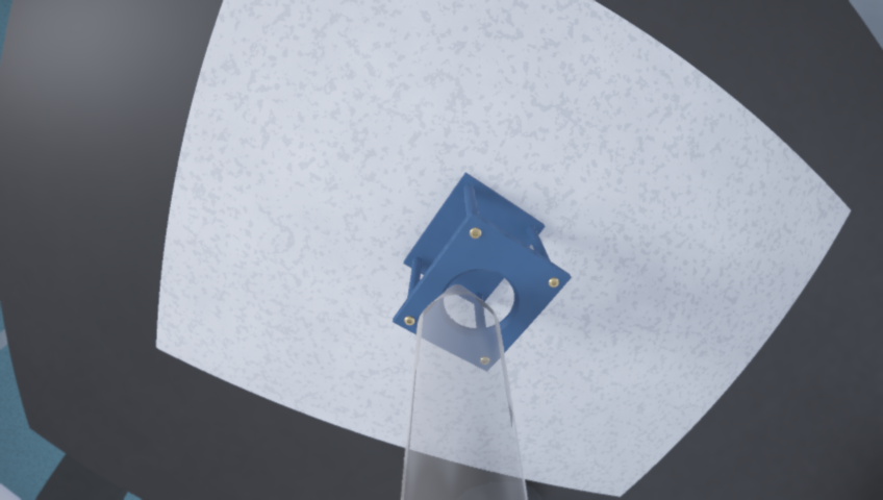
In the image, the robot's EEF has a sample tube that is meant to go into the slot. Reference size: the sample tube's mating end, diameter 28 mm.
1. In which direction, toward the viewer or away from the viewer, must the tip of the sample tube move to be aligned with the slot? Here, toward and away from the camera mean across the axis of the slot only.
away

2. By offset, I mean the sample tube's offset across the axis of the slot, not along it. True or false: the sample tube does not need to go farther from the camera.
False

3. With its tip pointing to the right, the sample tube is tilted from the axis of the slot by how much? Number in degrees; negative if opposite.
0
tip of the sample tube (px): (457, 292)
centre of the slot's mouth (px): (479, 304)
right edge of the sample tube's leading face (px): (466, 291)
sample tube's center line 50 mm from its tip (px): (460, 378)
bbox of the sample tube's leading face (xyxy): [448, 284, 466, 299]
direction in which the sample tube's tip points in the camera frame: [0.01, -0.43, 0.90]
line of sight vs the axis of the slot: 32°

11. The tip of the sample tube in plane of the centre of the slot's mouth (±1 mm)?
no
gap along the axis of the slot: 4 mm
